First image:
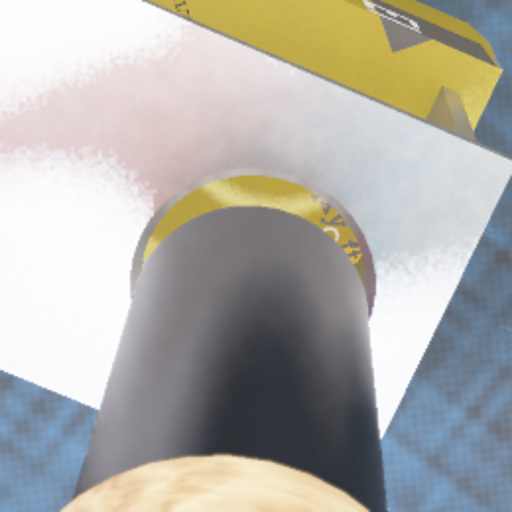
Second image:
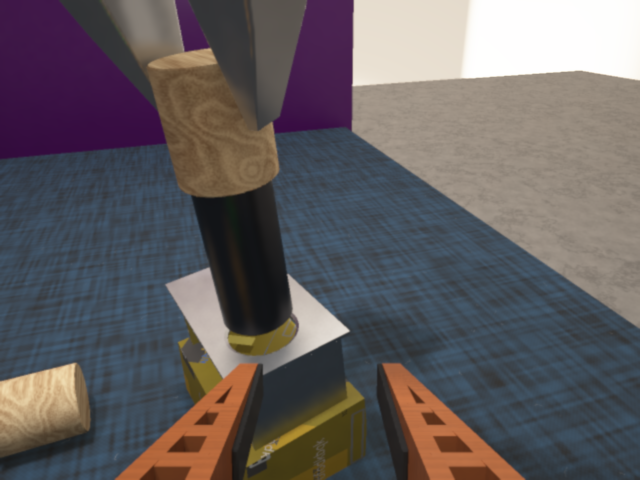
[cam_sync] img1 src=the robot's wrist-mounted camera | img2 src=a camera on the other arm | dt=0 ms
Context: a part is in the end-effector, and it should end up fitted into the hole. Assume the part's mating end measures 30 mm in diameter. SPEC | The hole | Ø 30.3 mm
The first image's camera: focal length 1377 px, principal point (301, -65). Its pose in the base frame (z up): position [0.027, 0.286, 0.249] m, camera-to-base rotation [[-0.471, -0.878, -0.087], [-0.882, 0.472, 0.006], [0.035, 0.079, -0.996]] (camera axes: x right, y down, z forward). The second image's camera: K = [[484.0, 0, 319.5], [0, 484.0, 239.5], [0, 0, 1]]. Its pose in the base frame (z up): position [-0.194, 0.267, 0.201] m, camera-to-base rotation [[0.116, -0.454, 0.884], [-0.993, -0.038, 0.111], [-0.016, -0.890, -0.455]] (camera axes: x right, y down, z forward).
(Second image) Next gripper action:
It's lined up and straight, so push it straight in.
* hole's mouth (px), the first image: (252, 286)
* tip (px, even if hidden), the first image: (250, 311)
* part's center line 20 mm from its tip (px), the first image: (242, 388)
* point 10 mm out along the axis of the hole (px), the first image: (249, 319)
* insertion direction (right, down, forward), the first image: [0.01, -0.17, 0.99]
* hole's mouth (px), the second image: (261, 329)
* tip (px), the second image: (258, 315)
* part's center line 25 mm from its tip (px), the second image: (248, 267)
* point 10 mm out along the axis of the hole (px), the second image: (257, 311)
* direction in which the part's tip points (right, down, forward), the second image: [0.10, 0.86, 0.50]
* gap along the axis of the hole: 7.8 mm
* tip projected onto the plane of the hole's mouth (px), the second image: (261, 329)
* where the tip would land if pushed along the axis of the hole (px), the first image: (252, 285)
